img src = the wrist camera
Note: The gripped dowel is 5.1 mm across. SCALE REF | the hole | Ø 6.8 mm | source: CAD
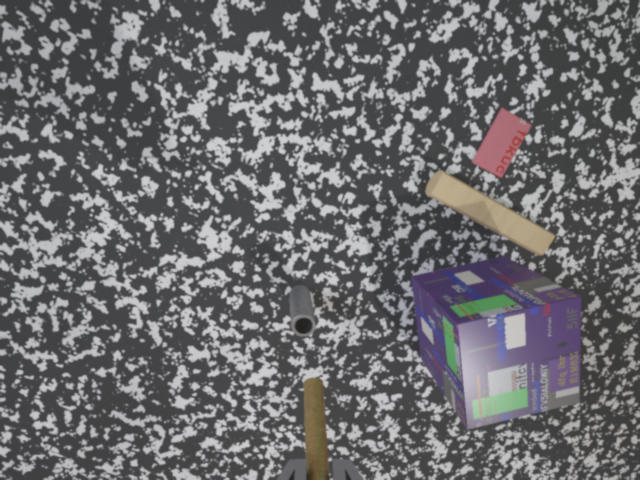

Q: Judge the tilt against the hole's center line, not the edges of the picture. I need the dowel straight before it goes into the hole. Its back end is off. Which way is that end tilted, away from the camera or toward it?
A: Away from the camera.

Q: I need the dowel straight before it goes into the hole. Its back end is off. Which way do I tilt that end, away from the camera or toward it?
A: Toward the camera.

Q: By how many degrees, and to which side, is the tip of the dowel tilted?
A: 5° to the right

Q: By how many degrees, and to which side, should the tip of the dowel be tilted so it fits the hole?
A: 5° to the left

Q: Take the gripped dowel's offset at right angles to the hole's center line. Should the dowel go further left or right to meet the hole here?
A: left

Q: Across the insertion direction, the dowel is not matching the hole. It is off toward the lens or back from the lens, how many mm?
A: Toward the lens, 5.2 mm.
